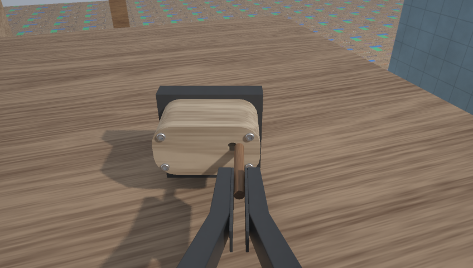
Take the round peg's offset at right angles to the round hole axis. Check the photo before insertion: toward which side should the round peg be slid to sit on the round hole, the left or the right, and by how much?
The left, 3.4 mm
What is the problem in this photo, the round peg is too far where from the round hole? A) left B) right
B
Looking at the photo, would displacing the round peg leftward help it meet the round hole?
Yes
